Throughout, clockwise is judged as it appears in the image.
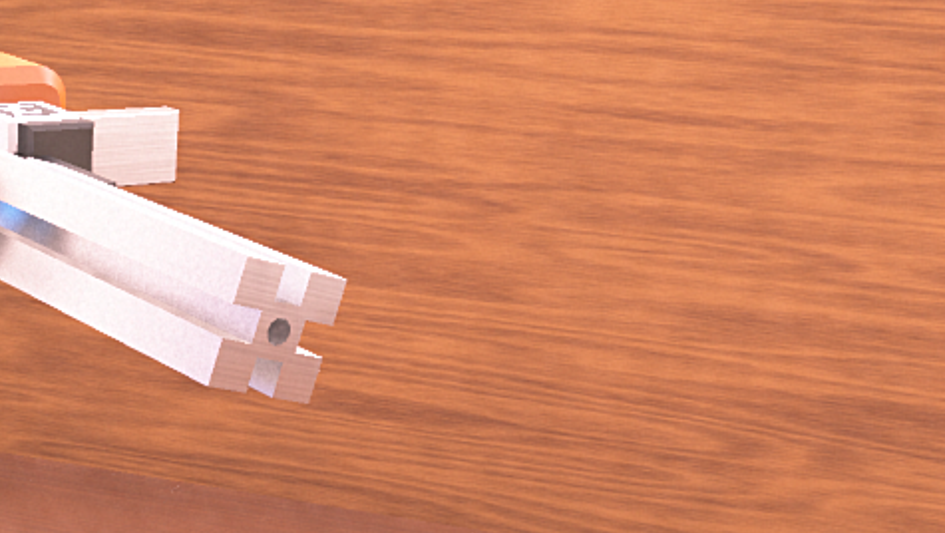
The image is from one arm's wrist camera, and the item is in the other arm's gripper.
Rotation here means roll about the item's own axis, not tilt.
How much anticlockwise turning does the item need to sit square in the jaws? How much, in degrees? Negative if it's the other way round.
17

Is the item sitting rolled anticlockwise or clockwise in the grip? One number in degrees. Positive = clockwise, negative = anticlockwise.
17
